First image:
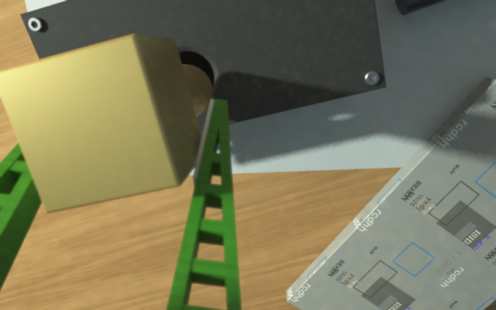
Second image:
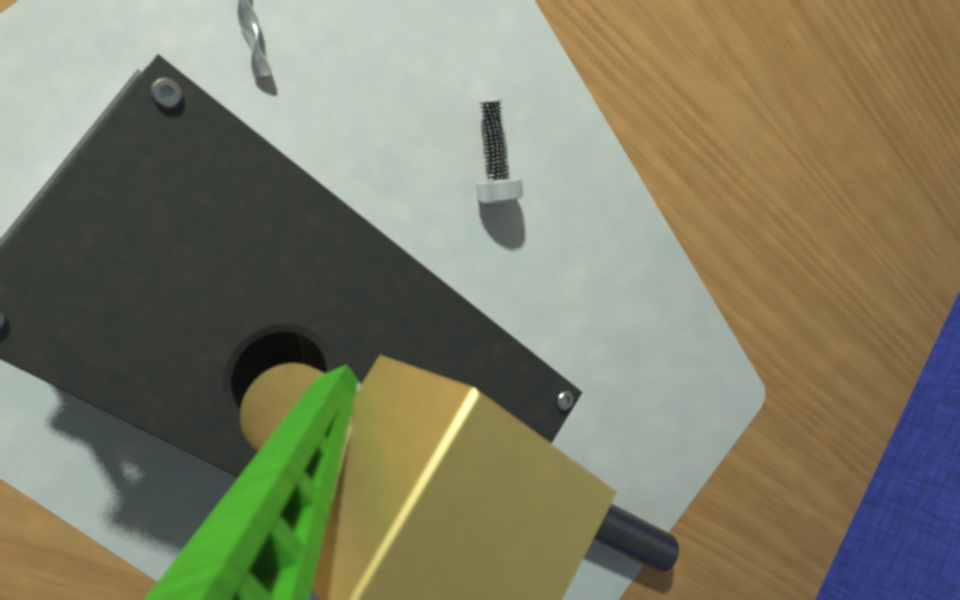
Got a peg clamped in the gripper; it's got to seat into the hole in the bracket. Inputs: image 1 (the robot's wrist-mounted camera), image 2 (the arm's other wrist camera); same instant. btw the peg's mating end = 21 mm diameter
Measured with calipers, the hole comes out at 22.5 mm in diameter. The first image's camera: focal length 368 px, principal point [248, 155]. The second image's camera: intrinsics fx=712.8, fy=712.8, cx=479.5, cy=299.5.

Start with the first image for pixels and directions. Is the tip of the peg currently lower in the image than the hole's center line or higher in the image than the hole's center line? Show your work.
Tip at [188, 91], hole at [188, 78]
Gap along the axis ≈ 9.9 mm
Pushed straight in, it lands at [192, 87]
Its miss has a component of 8.9 px toward the bottom of the picture
Scale that way ≈ 2.35 px/mm
Offset = 8.9 / 2.35 = 3.8 mm
Final answer: lower
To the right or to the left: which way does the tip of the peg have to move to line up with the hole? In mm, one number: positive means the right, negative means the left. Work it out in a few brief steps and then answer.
Tip at [188, 91], hole at [188, 78]
Gap along the axis ≈ 9.9 mm
Pushed straight in, it lands at [192, 87]
Its miss has a component of 4.4 px to the right
Scale that way ≈ 2.31 px/mm
Offset = 4.4 / 2.31 = 1.9 mm
Final answer: -1.9
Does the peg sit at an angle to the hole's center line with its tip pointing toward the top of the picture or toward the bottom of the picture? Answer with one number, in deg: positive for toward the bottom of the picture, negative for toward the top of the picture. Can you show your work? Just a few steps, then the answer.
Tip at [188, 91]
50 mm back along its center line: [144, 108]
If it were straight, that would be at [150, 122]
The difference has a component of 14.4 px toward the top of the picture
At about 3.55 px/mm, that's 14.4 / 3.55 = 4.1 mm
Its back end leans asin(4.1 / 50) = 5° that way, so its tip points toward the bottom of the picture
Final answer: +5
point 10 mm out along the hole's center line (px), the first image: [182, 81]
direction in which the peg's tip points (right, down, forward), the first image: [0.08, -0.26, 0.96]
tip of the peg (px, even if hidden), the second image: [286, 409]
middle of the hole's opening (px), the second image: [282, 379]
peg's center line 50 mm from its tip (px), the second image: [385, 475]
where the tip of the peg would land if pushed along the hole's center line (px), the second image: [274, 396]
